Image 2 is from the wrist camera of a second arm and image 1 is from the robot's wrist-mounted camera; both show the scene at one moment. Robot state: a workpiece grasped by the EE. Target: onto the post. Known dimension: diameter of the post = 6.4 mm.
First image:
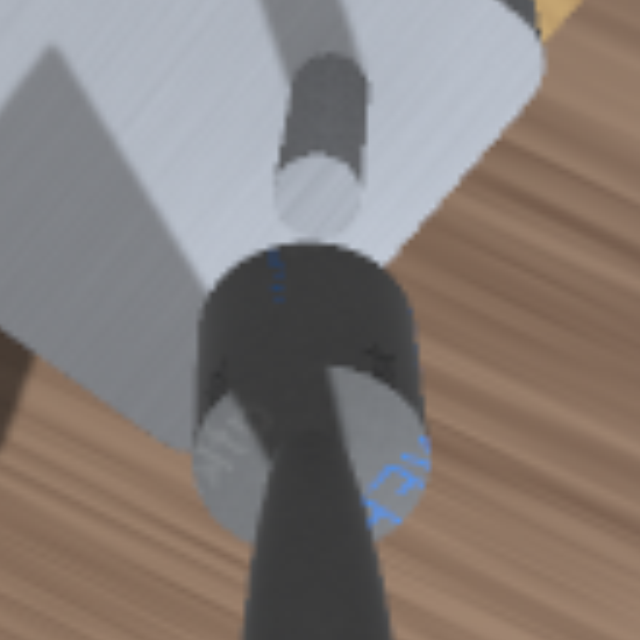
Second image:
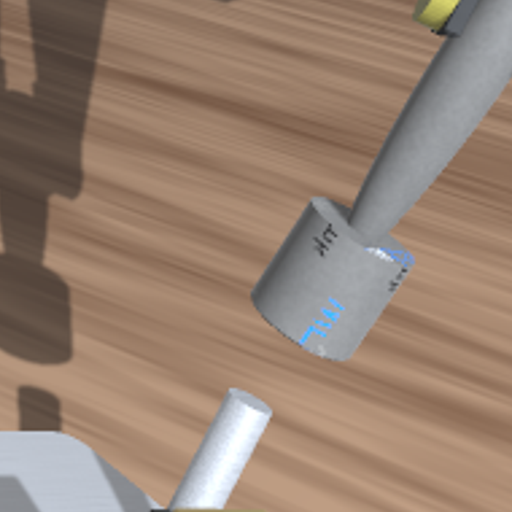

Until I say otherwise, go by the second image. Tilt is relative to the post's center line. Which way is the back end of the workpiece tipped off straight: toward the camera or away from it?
The back end is tipped toward the camera.
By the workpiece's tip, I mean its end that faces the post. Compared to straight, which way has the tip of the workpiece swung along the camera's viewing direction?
Away from the camera
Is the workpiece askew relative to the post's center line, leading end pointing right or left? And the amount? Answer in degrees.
Left, 6 degrees
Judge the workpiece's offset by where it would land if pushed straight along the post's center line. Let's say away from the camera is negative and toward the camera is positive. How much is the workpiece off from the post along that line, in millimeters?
+5 mm
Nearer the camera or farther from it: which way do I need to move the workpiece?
Farther from it.
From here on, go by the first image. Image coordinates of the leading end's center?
(306, 333)
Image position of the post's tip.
(317, 196)
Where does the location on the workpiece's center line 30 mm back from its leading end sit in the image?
(316, 625)
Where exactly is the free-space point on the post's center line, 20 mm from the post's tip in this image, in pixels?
(303, 307)
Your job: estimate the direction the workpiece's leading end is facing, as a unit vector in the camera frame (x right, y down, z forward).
[-0.01, -0.53, 0.85]
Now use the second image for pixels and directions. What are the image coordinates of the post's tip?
(250, 400)
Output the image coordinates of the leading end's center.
(299, 325)
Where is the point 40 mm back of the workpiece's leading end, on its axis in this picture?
(477, 58)
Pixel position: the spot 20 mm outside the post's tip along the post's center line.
(320, 267)
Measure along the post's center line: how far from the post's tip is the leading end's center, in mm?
13 mm
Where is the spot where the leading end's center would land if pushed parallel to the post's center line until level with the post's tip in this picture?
(253, 412)
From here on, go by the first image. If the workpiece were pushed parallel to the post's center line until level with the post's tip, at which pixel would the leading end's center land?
(315, 261)
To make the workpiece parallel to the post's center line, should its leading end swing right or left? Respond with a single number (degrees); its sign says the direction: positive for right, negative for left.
5
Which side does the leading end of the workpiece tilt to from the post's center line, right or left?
Left
